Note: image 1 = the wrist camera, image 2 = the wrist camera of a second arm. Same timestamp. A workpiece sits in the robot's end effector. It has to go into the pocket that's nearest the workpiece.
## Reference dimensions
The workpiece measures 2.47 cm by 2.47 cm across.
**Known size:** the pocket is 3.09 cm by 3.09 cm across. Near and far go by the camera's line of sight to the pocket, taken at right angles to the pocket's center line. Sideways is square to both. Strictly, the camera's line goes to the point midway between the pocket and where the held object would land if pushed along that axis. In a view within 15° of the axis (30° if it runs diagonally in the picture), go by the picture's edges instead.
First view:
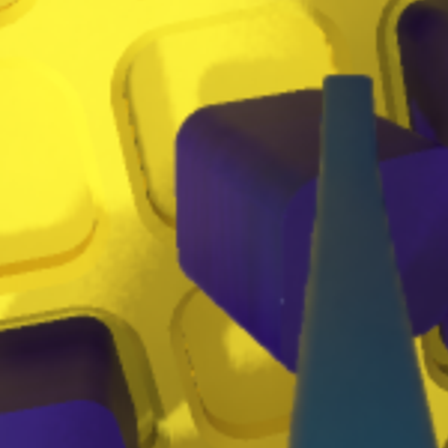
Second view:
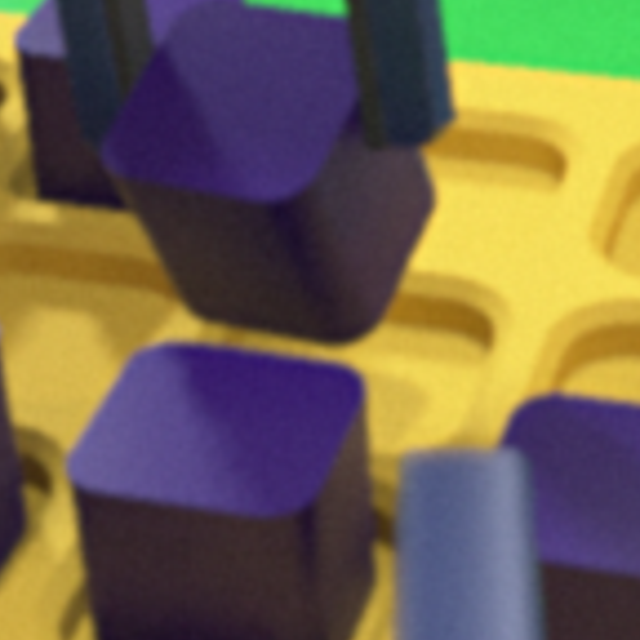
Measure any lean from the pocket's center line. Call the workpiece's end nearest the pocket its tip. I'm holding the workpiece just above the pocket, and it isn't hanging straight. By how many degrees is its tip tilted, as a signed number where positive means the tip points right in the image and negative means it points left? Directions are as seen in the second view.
13°
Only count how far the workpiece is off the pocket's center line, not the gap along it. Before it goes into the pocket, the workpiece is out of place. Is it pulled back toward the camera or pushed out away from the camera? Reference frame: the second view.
Pushed out
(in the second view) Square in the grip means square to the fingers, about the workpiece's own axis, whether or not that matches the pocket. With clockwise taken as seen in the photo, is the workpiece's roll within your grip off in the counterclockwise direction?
No
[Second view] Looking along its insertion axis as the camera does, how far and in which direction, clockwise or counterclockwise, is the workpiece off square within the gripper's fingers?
It's 6° clockwise off square in the fingers.
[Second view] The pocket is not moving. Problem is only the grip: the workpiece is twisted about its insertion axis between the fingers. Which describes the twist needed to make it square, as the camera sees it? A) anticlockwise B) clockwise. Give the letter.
A
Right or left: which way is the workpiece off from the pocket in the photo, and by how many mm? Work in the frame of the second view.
Left, 3.3 mm
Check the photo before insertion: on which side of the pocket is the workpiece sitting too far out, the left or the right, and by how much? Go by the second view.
The left, 3.3 mm
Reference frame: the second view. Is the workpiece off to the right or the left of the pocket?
It's off to the left.
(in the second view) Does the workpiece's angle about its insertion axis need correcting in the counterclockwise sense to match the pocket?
Yes.
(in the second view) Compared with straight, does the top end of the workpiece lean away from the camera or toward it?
toward
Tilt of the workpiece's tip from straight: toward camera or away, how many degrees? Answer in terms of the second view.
Away, 17°
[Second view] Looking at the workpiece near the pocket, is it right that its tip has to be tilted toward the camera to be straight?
Yes
